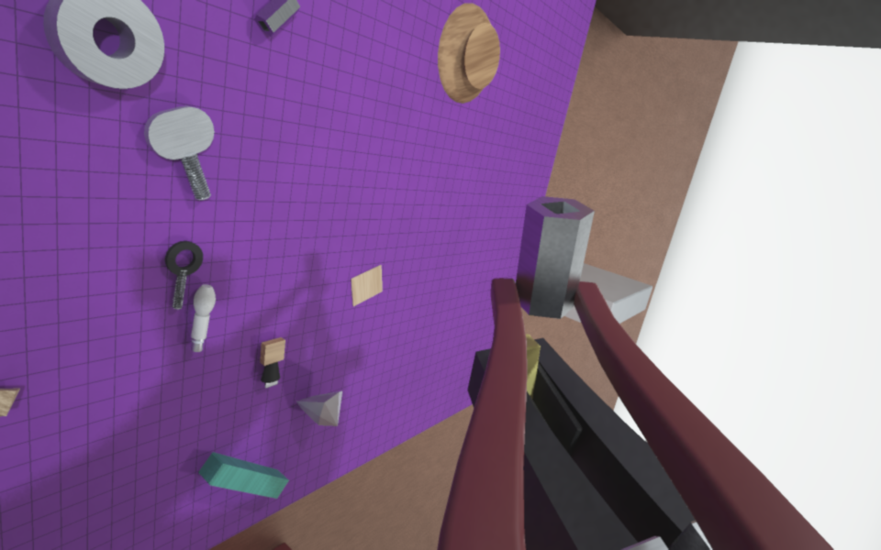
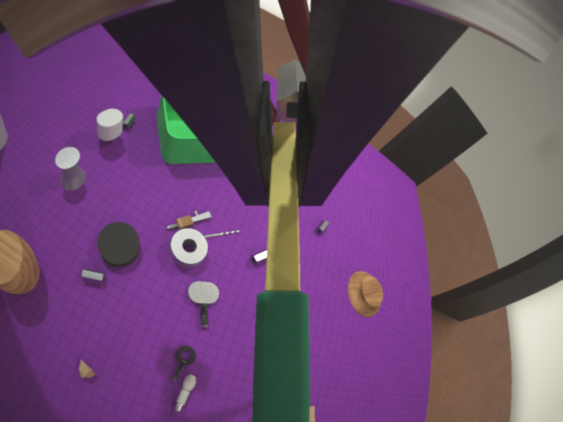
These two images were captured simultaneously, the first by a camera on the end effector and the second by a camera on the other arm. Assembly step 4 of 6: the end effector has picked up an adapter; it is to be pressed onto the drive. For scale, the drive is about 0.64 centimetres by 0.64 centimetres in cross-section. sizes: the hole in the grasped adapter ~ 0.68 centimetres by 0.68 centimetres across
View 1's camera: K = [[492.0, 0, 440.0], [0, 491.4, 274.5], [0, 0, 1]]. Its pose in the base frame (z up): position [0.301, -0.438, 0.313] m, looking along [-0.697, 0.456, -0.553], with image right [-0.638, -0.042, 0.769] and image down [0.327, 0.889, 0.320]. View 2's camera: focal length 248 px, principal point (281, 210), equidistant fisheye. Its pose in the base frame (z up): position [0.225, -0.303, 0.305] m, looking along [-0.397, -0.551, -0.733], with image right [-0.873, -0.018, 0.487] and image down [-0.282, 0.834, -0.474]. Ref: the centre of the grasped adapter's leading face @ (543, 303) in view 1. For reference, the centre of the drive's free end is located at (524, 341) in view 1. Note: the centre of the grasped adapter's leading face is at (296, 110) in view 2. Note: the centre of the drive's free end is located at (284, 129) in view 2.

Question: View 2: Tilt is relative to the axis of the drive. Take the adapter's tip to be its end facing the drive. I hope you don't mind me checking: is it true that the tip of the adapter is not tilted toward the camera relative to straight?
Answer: Yes
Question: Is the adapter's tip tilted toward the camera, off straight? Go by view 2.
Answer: No.
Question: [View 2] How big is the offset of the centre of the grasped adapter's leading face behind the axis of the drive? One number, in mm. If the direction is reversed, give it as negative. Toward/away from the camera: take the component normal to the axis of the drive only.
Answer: 0
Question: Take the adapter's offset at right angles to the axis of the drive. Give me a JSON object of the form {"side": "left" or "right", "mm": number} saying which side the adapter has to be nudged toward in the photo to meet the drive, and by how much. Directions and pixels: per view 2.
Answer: {"side": "left", "mm": 4}
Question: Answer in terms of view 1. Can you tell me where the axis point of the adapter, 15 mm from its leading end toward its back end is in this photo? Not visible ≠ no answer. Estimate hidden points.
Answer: (552, 251)
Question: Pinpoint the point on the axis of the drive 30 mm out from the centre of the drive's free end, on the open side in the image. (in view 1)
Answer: (538, 235)
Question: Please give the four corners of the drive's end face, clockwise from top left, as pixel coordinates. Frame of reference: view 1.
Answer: (510, 337), (528, 333), (538, 344), (520, 348)
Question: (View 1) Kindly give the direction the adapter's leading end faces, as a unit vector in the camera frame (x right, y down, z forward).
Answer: [-0.05, 0.87, 0.48]
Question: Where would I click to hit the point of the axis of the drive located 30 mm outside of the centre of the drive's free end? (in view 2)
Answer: (284, 85)
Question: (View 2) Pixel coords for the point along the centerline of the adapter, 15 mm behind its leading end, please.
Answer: (295, 88)
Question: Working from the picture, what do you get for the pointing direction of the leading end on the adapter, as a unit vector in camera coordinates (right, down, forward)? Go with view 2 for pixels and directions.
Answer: [-0.01, 0.85, -0.53]
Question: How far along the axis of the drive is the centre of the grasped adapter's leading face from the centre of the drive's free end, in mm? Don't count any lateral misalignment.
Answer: 11 mm
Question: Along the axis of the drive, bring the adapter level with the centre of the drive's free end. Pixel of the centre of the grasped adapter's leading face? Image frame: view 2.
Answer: (297, 129)
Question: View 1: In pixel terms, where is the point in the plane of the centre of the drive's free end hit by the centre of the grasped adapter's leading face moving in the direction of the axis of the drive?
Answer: (538, 338)
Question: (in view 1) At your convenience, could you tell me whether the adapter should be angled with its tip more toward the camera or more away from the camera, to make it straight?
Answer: Toward
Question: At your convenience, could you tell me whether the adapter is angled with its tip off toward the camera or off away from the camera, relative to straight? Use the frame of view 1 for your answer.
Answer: Away
